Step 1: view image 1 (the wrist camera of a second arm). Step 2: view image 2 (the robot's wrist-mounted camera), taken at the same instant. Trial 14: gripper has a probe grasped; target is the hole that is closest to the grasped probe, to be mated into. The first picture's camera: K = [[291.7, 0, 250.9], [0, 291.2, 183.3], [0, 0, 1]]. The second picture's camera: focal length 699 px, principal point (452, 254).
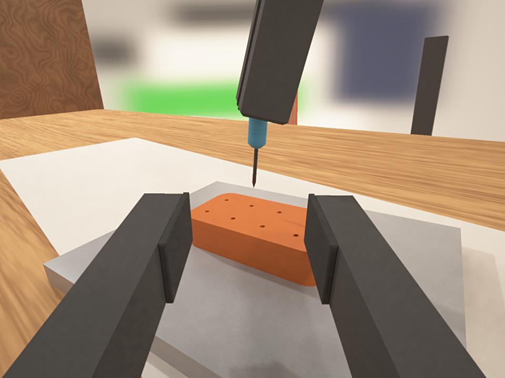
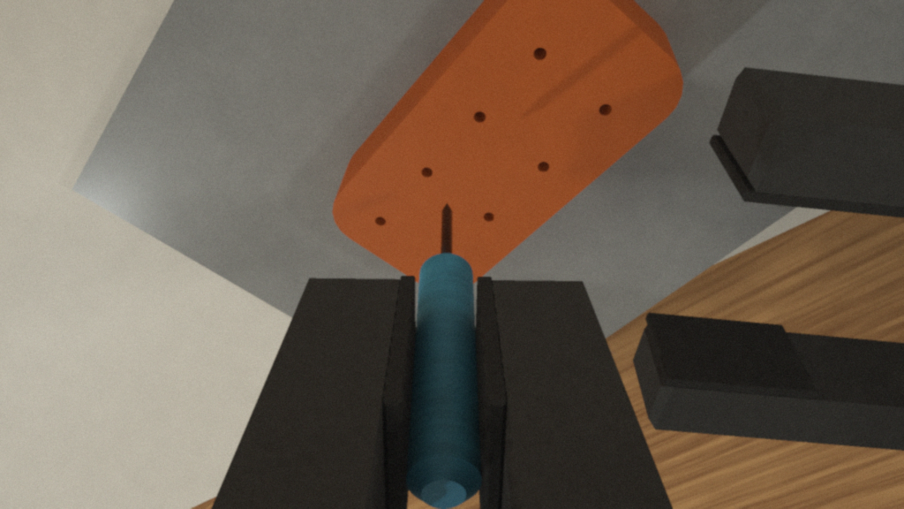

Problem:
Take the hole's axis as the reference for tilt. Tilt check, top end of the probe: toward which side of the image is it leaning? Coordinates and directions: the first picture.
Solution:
Right

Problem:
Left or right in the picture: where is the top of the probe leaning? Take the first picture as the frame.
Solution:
Right

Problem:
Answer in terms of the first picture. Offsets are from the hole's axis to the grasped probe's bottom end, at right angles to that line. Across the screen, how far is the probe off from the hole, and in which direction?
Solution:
1.7 mm to the right

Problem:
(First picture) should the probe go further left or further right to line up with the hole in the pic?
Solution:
further left

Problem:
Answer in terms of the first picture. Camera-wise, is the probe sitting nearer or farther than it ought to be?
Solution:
nearer

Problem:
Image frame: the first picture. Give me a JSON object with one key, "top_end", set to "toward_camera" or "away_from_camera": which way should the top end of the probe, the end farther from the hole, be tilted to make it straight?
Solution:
{"top_end": "away_from_camera"}

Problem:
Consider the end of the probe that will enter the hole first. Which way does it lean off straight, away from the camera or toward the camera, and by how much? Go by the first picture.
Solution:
Away from the camera, 4°

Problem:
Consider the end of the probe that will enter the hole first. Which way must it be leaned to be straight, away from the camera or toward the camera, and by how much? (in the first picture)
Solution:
Toward the camera, 4°
